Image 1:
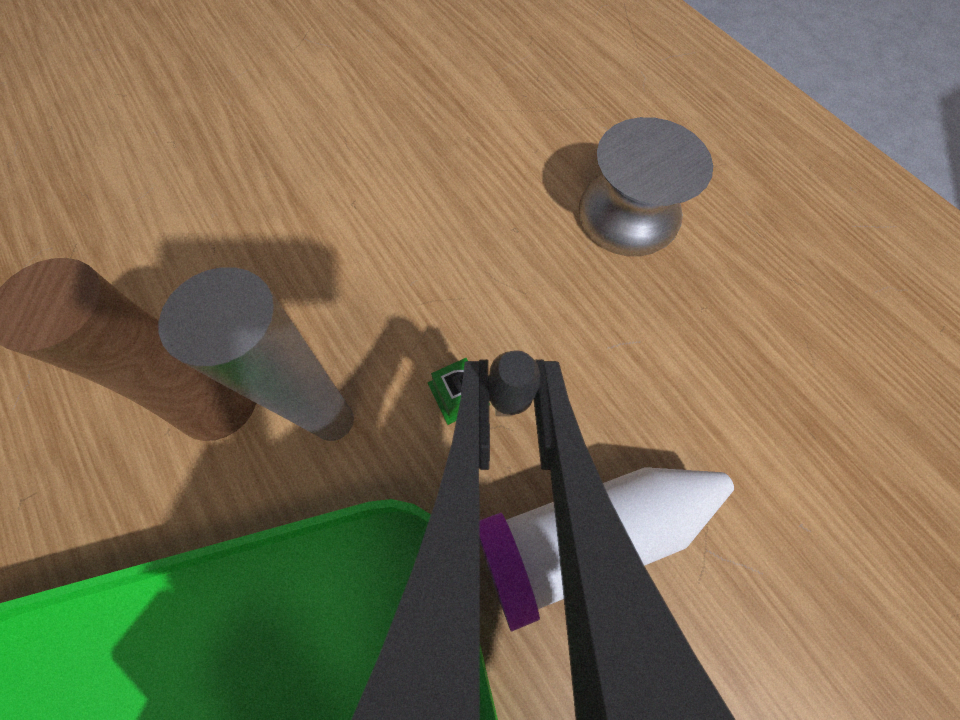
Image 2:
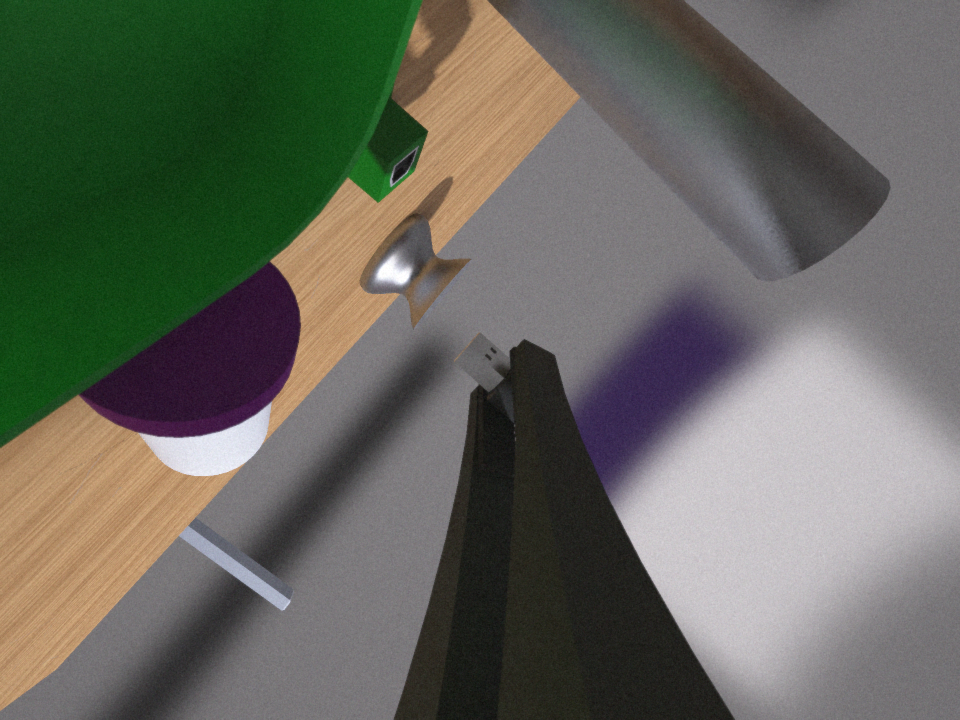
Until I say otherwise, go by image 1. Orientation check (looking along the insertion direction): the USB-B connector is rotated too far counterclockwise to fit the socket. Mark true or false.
False

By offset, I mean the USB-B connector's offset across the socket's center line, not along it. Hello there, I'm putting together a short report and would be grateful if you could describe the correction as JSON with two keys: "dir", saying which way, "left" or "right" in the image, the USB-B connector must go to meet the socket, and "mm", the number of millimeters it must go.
{"dir": "left", "mm": 17}

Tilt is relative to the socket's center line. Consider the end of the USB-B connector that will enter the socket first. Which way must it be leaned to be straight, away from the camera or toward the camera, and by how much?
Toward the camera, 4°

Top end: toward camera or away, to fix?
away

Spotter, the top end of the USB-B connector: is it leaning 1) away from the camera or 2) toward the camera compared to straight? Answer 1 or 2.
2

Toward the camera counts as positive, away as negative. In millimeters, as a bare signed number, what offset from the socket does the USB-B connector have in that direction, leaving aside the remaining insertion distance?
20

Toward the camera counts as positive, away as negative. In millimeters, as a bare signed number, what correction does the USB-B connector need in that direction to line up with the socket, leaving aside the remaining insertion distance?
-20

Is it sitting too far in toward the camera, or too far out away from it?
Too far in toward the camera
